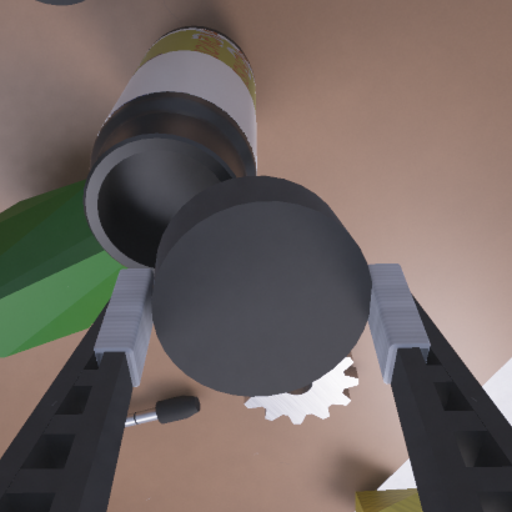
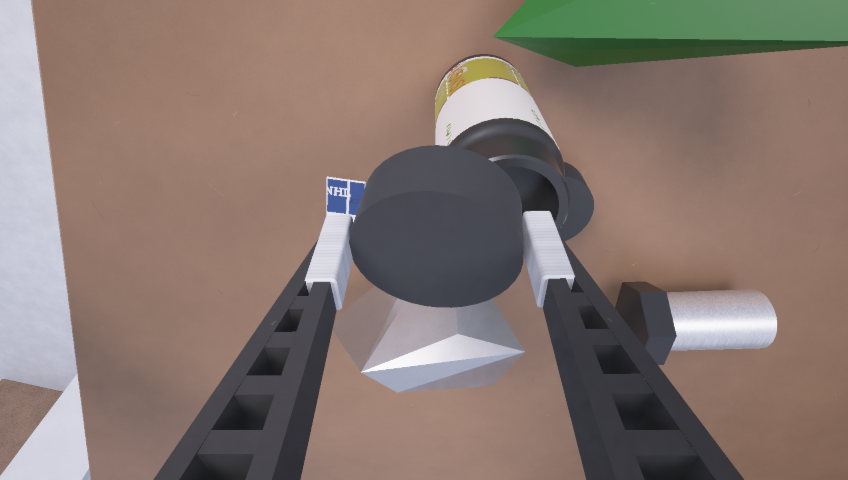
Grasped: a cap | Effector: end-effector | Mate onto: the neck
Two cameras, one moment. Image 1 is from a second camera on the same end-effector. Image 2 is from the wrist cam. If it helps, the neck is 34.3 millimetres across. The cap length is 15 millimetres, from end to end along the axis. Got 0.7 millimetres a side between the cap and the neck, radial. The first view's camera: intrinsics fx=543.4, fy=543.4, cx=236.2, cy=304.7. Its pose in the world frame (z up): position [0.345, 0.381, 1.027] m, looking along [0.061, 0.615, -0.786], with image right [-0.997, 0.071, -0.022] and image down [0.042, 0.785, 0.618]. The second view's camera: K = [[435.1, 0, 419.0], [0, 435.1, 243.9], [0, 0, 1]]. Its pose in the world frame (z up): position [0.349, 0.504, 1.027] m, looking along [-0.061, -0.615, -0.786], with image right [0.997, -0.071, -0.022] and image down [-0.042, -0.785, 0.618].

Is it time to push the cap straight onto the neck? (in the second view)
No. Tilt the cap's back end 8° right and 8° toward the camera, pivoting on its leading end. Shift the cap 1.7 cm right and 1.1 cm away from the camera. Then slide it straight on.
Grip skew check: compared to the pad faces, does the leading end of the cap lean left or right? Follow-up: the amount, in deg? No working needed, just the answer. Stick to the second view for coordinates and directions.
7° right
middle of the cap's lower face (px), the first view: x=253, y=271
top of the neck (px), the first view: x=164, y=214
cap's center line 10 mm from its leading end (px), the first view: x=259, y=294
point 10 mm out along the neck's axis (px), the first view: x=158, y=239
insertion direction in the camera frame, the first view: [0.02, -0.62, 0.79]
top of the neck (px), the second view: x=507, y=212
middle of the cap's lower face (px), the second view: x=441, y=210
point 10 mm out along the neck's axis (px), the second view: x=512, y=233
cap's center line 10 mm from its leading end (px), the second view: x=437, y=240
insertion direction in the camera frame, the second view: [0.02, -0.62, 0.79]
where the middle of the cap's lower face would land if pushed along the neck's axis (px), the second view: x=440, y=189
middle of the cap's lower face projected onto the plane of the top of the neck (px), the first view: x=253, y=244
